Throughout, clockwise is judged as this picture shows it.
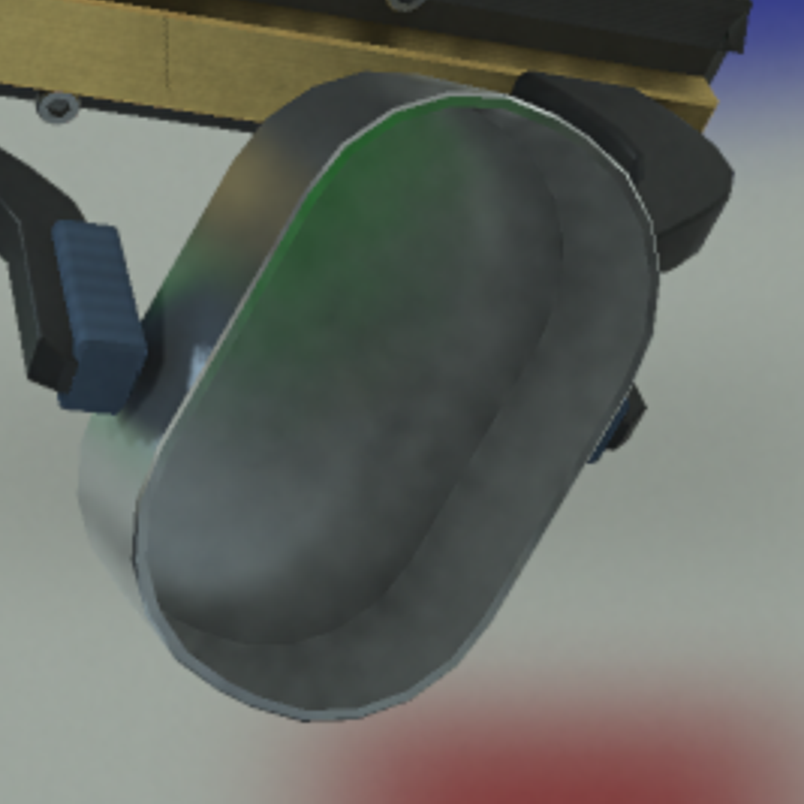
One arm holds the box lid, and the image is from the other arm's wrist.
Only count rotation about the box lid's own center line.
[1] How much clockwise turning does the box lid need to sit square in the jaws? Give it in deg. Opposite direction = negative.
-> -21
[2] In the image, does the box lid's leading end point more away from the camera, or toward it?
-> toward
